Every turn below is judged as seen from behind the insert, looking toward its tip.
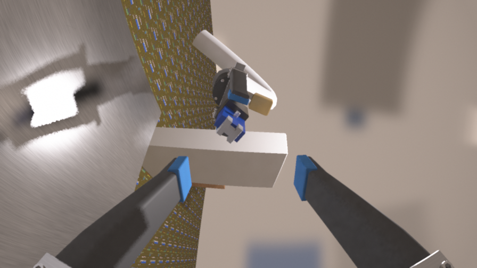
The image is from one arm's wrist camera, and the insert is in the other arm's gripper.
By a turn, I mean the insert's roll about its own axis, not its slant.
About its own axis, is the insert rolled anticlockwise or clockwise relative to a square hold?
anticlockwise
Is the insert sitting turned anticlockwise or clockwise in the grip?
anticlockwise
